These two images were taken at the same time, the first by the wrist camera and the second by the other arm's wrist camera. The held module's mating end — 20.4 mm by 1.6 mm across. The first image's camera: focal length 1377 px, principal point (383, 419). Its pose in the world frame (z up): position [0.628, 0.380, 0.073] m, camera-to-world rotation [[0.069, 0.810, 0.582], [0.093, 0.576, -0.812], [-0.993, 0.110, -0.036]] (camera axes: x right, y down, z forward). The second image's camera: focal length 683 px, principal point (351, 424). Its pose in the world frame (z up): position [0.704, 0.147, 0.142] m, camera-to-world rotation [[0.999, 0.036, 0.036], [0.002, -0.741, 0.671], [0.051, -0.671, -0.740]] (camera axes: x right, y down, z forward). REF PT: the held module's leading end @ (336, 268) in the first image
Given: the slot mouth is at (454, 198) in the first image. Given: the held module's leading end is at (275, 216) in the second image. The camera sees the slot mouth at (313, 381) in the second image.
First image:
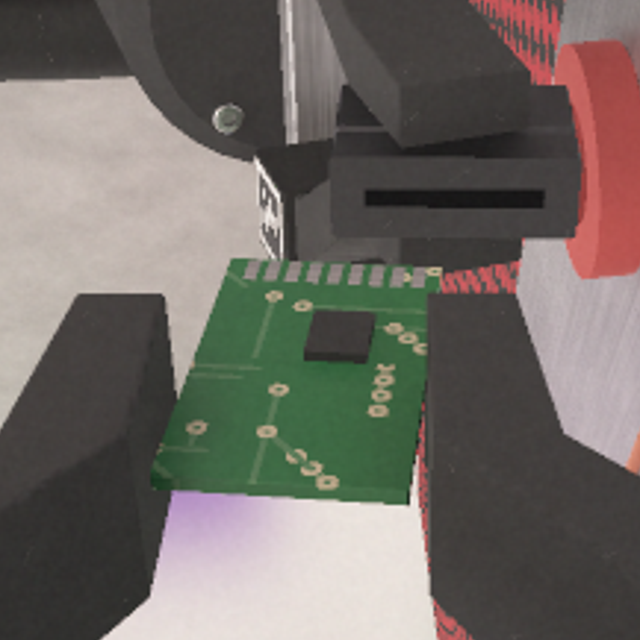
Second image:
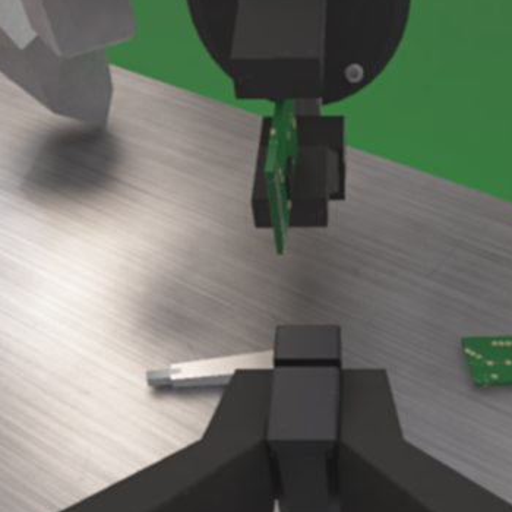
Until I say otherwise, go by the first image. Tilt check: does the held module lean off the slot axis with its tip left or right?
right
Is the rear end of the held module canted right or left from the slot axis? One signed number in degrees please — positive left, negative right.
+4
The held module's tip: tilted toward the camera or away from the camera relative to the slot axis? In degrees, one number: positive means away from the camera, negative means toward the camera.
-2
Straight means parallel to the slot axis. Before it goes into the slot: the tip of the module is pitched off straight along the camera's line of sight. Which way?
Toward the lens
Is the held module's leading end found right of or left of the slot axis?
left
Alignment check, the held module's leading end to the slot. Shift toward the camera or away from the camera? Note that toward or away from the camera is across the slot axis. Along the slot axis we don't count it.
away
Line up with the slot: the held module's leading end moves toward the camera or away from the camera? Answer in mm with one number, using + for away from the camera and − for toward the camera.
+7.2
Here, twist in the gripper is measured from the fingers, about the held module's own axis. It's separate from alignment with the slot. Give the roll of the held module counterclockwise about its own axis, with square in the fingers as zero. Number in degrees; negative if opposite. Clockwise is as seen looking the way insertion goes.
0
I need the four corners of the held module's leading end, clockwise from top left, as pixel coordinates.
(231, 256), (441, 266), (441, 280), (233, 270)
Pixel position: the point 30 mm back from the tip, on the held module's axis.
(285, 464)
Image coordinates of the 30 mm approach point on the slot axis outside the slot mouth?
(456, 334)
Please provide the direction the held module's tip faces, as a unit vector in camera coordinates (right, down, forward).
[0.11, -0.61, 0.79]
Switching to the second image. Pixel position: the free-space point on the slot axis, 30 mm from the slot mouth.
(319, 265)
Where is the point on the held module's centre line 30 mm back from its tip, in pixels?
(289, 116)
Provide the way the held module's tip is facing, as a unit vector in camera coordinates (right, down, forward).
[-0.04, 0.86, -0.51]
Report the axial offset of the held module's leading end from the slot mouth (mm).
30.7 mm
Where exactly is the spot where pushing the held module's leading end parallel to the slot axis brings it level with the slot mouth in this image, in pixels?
(261, 337)
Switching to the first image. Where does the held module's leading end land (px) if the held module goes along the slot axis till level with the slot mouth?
(353, 136)
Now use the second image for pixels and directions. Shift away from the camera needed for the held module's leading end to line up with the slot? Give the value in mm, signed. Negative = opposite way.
+10.6
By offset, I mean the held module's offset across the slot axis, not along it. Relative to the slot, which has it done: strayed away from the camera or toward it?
toward
